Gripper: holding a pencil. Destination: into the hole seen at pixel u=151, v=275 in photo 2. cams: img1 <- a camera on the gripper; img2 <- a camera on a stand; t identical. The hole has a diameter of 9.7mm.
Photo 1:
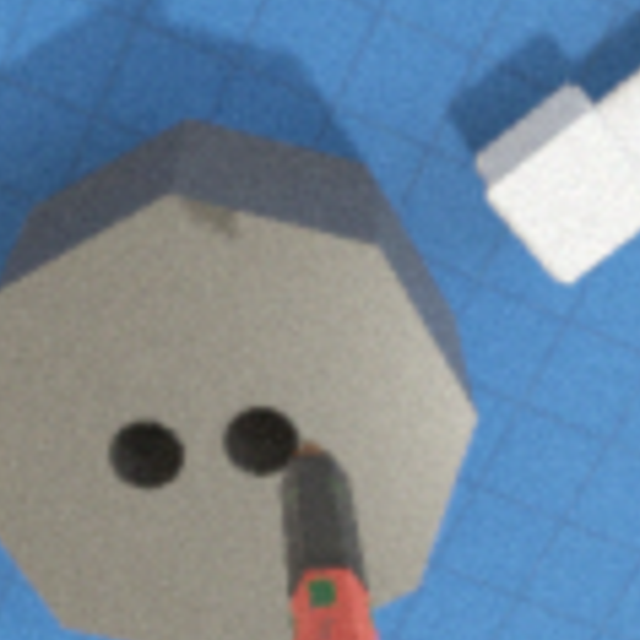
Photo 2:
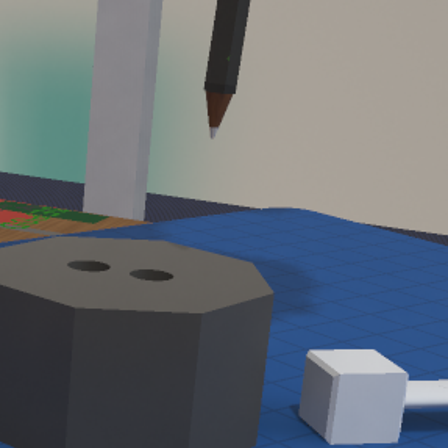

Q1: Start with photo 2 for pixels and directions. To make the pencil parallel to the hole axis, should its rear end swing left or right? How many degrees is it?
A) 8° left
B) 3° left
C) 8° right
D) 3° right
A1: B

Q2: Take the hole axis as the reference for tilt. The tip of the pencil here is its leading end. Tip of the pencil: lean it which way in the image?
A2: Right

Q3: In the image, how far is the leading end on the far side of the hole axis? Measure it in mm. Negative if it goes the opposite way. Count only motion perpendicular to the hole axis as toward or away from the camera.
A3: +10.8

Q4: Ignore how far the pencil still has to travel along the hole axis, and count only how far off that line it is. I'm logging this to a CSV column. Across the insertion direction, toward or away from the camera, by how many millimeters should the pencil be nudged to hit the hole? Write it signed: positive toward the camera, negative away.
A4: 10.8

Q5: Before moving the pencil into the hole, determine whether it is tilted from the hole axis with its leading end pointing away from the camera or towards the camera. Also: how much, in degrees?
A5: 2° towards

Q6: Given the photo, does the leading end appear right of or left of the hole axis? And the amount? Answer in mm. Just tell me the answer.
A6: 10.3 mm right

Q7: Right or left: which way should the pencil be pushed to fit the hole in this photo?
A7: It should be pushed to the left.
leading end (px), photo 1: (309, 441)
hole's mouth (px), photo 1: (261, 441)
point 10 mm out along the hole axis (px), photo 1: (260, 477)
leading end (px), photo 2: (212, 138)
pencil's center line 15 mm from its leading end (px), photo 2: (222, 69)
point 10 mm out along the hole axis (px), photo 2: (155, 230)
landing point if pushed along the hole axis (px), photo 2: (199, 266)
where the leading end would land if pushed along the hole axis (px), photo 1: (307, 338)

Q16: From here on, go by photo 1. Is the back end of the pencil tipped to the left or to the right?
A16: right

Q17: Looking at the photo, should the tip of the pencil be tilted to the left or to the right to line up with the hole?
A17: To the right.
